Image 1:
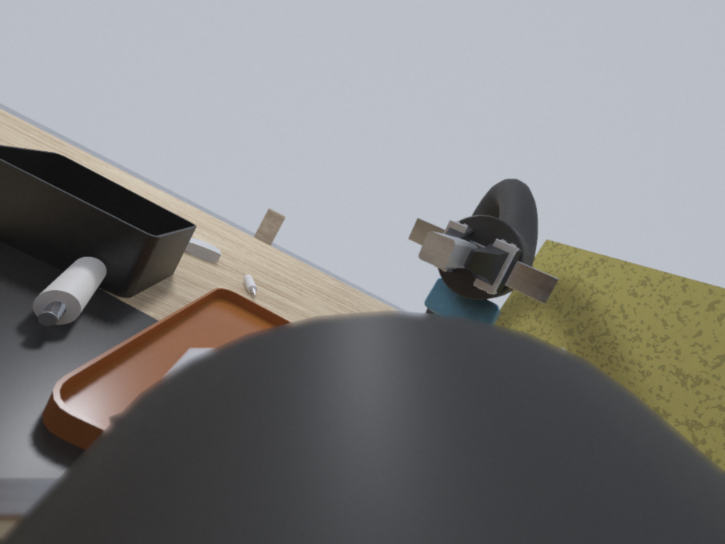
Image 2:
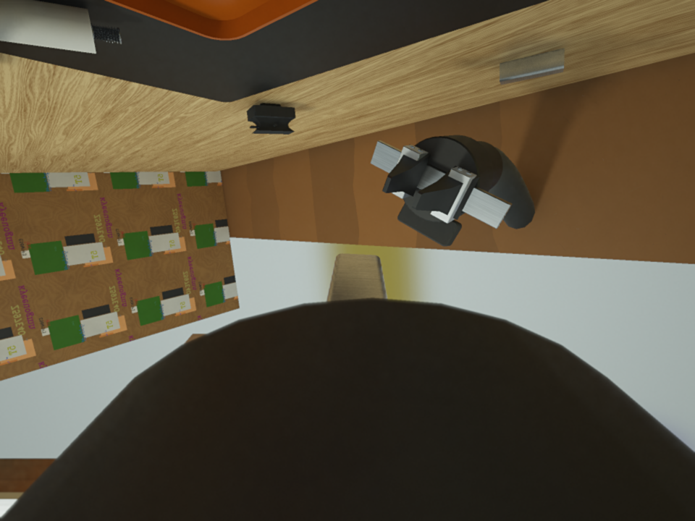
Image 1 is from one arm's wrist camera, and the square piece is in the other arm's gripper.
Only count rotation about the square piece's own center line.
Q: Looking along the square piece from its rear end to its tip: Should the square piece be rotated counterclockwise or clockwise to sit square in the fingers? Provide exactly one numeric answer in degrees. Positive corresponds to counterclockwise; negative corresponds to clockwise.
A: 2
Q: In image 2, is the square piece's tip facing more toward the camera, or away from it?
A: away
